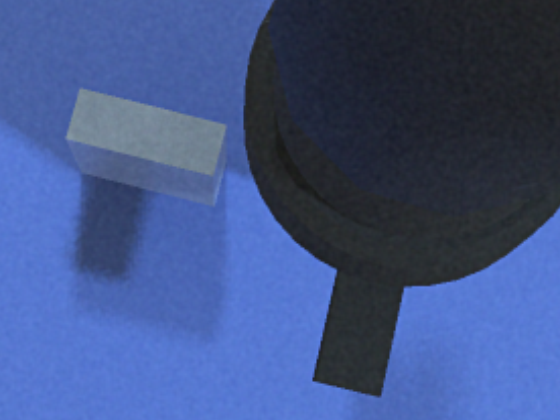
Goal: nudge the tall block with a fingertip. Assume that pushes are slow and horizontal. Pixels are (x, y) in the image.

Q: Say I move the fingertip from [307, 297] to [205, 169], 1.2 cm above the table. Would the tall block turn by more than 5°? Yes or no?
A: Yes
